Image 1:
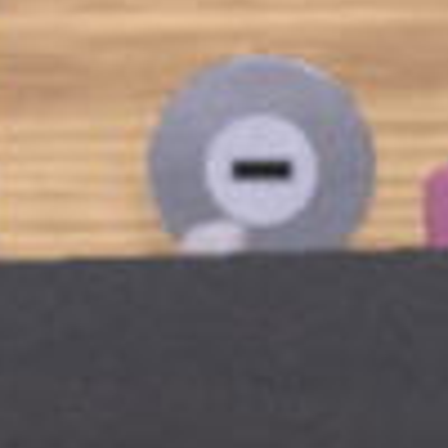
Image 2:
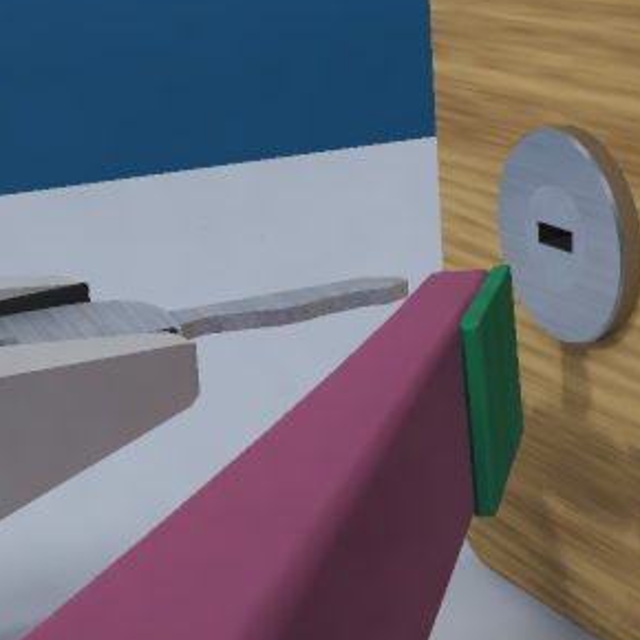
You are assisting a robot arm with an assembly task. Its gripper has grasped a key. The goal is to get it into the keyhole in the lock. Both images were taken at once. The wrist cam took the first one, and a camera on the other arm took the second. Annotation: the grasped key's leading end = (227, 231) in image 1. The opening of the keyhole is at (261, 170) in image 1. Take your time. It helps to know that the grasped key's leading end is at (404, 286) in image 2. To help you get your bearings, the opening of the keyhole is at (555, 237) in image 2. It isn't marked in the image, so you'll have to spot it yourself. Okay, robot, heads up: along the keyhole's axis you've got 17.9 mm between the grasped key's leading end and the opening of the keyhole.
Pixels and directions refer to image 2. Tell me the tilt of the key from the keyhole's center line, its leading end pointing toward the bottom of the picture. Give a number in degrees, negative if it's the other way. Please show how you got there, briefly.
Leading end at (404, 286)
20 mm back along its center line: (223, 319)
If it were straight, that would be at (230, 326)
The difference has a component of 8.2 px toward the top of the picture
At about 9.89 px/mm, that's 8.2 / 9.89 = 0.8 mm
Its tail end leans asin(0.8 / 20) = 2° that way, so its leading end points toward the bottom of the picture
Final answer: 2

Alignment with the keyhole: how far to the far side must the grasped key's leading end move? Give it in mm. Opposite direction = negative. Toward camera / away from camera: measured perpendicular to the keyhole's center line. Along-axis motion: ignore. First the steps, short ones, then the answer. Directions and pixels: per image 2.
Leading end at (404, 286), keyhole at (555, 237)
Gap along the axis ≈ 17.9 mm
Pushed straight in, it lands at (541, 255)
Its miss has a component of 17.9 px to the far side
Scale that way ≈ 4.72 px/mm
Offset = 17.9 / 4.72 = 3.8 mm
Final answer: -3.8

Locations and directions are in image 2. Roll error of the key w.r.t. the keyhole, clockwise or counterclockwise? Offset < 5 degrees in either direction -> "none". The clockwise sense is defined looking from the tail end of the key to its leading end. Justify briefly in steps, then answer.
Across its leading end, its midline runs from (404, 278) to (405, 294)
Matched to the keyhole, that would run from (404, 278) to (405, 294)
So it's rolled about 0°
Final answer: none

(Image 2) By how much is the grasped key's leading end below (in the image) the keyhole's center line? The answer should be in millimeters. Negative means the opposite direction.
1.7

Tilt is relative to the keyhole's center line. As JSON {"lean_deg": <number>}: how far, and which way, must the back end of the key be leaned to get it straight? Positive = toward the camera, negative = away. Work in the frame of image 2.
{"lean_deg": 5}

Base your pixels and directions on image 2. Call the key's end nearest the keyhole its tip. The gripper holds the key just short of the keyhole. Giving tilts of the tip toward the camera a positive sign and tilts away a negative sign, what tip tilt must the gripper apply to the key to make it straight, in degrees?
-5°

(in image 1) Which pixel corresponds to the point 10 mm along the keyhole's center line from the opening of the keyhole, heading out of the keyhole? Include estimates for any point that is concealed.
(259, 188)

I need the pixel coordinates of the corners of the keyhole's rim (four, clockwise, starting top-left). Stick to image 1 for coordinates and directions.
(229, 159), (292, 158), (292, 181), (230, 182)

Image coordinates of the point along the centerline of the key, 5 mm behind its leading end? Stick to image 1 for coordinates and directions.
(220, 242)

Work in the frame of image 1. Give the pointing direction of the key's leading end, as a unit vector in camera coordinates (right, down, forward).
[0.14, -0.23, 0.96]

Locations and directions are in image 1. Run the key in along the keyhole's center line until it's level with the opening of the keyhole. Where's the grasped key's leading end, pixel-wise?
(233, 195)
